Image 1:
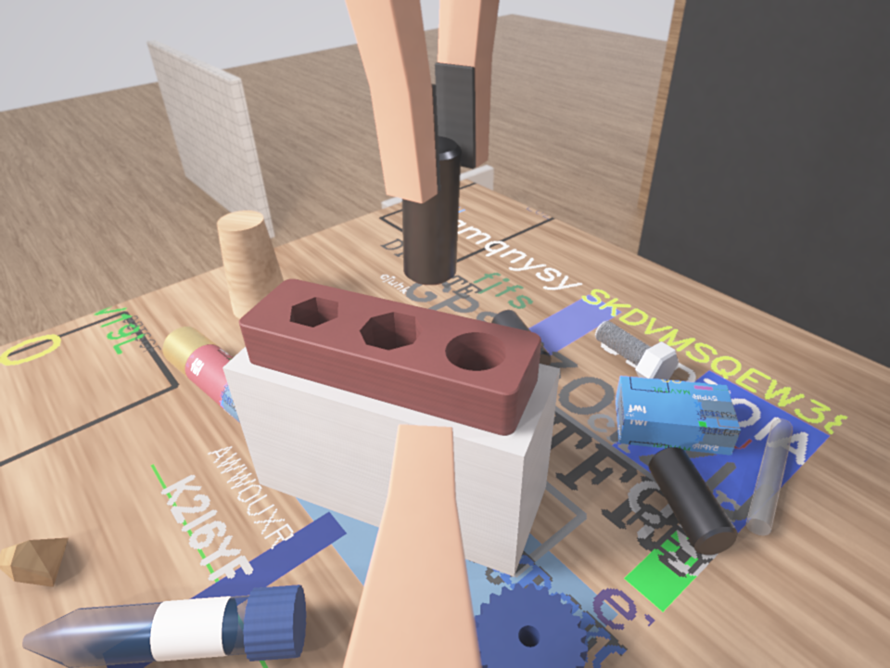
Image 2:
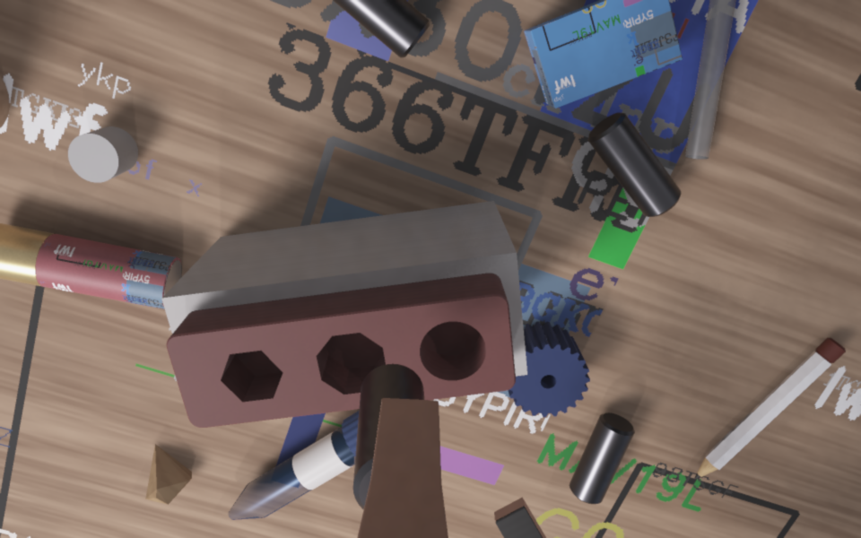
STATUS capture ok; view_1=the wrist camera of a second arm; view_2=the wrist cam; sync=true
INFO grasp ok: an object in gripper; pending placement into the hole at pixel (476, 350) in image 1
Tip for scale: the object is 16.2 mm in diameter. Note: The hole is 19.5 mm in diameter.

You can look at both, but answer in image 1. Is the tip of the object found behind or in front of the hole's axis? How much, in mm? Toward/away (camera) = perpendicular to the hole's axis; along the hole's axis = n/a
Behind, 9.5 mm
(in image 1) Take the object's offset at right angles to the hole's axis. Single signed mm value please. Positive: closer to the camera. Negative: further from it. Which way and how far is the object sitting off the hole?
-9.5
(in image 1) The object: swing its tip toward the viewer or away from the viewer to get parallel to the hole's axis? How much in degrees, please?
Toward, 0.4°
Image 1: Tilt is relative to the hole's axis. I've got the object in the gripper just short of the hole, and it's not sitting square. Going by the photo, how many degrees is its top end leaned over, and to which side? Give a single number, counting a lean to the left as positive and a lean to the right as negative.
-2.7°
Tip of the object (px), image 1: (429, 273)
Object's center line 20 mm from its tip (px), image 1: (430, 213)
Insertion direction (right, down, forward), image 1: [0.02, 0.80, 0.60]
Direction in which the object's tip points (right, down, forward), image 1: [-0.02, 0.80, 0.61]
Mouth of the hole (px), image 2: (452, 351)
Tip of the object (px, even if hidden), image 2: (392, 389)
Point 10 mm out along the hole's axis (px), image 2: (454, 368)
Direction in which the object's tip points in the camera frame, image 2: [-0.06, -0.33, 0.94]
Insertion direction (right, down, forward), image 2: [-0.02, -0.35, 0.94]
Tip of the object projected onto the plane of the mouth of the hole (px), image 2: (395, 348)
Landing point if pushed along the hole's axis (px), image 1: (432, 333)
